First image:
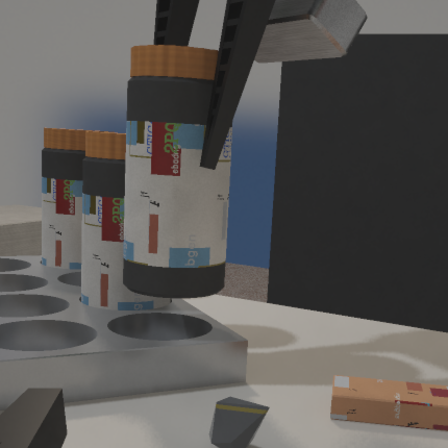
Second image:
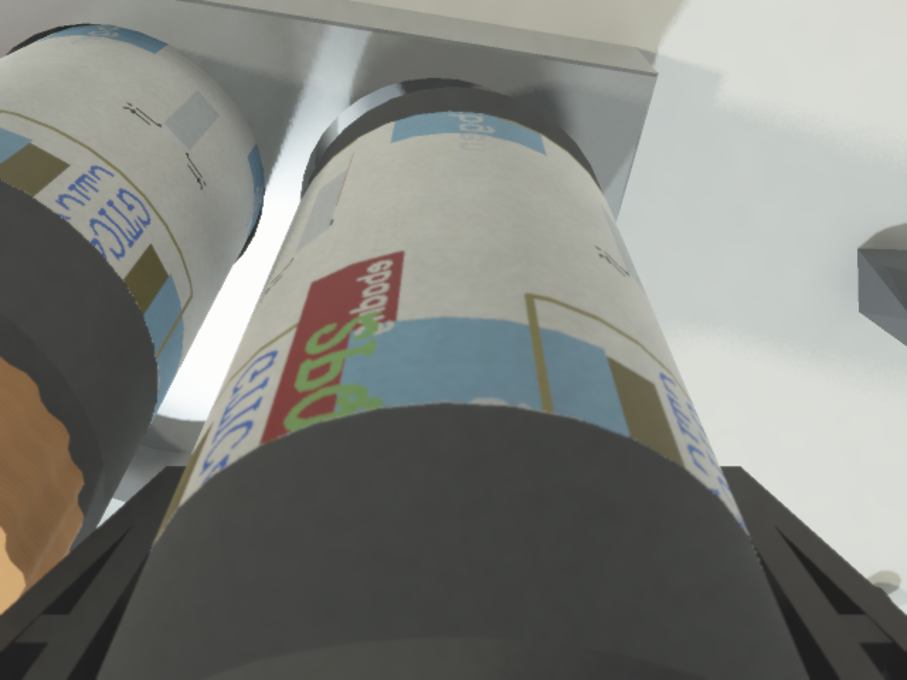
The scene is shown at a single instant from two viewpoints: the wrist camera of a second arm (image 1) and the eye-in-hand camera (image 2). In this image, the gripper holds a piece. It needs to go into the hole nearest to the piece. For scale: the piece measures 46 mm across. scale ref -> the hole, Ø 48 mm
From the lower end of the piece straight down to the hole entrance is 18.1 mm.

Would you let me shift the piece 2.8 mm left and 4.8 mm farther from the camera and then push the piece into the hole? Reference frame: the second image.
Yes. It's already straight, so go ahead.
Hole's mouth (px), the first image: [160, 325]
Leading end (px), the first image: [173, 287]
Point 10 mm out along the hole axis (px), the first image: [161, 304]
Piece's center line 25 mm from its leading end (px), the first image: [175, 233]
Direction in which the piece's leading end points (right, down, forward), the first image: [-0.06, 0.98, 0.19]
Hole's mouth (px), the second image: [437, 217]
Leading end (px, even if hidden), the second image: [453, 236]
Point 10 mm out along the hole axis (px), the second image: [435, 241]
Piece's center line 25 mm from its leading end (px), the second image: [453, 319]
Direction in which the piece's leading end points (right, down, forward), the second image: [0.00, -0.53, 0.85]
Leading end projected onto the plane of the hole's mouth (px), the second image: [453, 191]
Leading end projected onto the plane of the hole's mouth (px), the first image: [172, 326]
